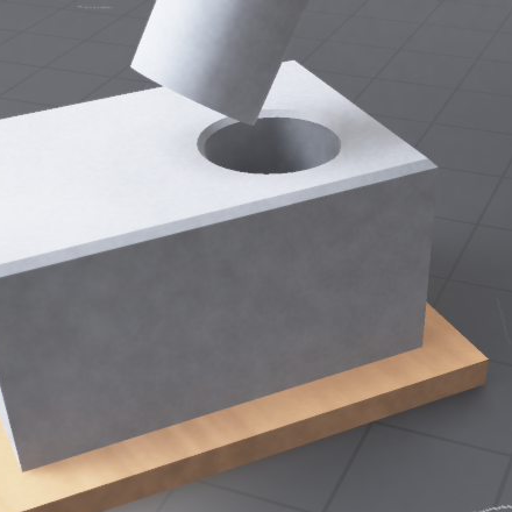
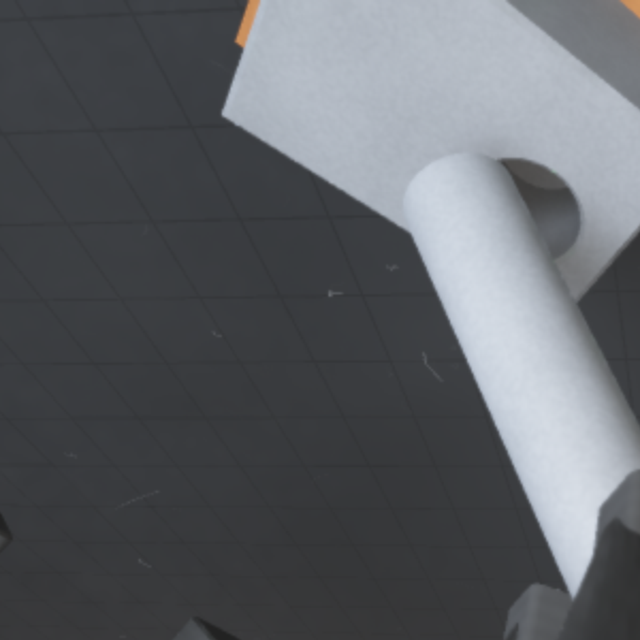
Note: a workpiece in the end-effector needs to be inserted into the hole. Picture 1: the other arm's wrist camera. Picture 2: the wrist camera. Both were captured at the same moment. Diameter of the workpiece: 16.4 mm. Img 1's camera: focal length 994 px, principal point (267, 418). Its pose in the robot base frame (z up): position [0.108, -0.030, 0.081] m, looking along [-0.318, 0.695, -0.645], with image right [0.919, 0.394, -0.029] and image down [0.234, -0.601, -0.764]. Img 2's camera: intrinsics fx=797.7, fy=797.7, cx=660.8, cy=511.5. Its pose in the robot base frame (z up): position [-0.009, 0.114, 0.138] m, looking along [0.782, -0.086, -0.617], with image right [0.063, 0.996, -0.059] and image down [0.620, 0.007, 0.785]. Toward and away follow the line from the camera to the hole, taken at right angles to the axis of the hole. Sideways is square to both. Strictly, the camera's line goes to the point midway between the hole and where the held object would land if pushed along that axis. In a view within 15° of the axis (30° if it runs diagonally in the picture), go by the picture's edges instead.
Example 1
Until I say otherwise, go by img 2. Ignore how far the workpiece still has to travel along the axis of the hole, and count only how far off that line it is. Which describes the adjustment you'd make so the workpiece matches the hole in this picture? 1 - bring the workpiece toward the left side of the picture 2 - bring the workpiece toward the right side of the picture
2
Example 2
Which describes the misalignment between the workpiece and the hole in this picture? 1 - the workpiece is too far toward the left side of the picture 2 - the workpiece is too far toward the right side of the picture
1
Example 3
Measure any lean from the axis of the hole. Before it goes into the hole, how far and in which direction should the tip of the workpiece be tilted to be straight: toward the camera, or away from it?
2.1° away from the camera
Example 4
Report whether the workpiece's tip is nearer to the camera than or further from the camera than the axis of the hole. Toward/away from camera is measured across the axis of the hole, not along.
nearer
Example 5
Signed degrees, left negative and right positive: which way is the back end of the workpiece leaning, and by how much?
+32.8°
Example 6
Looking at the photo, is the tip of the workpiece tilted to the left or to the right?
To the left.
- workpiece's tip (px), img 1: (193, 95)
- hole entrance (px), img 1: (272, 139)
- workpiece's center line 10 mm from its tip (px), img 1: (227, 15)
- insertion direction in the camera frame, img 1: [0.03, 0.76, 0.64]
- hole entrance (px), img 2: (523, 217)
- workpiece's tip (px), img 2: (459, 200)
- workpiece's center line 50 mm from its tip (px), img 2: (597, 489)
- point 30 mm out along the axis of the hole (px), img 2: (486, 343)
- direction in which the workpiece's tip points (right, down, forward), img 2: [-0.43, -0.84, 0.33]
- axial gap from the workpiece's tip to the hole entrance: 7.4 mm
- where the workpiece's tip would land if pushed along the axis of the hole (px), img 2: (470, 173)
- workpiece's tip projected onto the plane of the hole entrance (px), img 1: (198, 152)
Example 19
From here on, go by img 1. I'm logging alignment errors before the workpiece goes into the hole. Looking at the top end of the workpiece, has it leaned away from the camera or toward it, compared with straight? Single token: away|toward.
away
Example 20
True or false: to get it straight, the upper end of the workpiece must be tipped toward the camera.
True
